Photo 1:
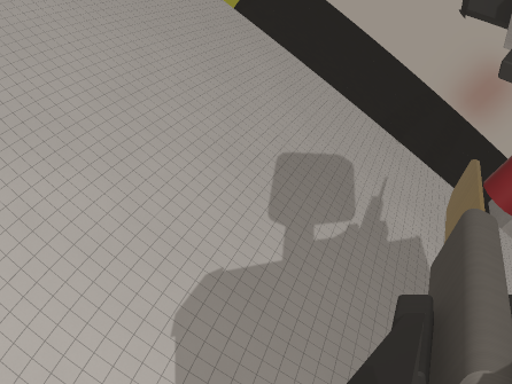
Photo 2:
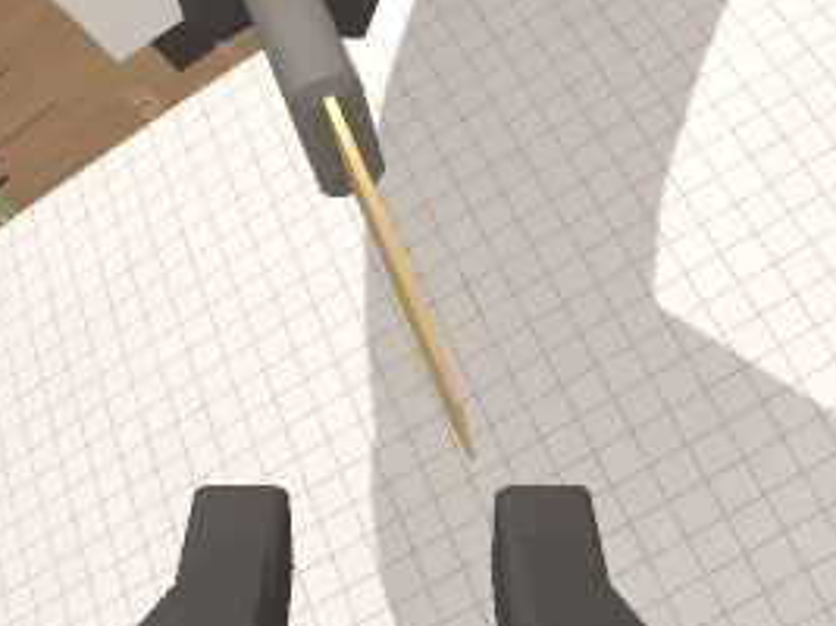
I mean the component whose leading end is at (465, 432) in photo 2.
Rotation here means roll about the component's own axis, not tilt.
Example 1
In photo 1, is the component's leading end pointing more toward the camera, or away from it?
away

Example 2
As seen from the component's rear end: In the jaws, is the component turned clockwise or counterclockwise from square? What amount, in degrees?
clockwise, 29.0 degrees

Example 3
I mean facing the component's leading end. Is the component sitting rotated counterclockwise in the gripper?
yes

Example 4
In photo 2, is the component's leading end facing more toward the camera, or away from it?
toward

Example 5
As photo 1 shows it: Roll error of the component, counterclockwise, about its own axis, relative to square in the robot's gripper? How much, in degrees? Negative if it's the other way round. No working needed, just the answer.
-29.0
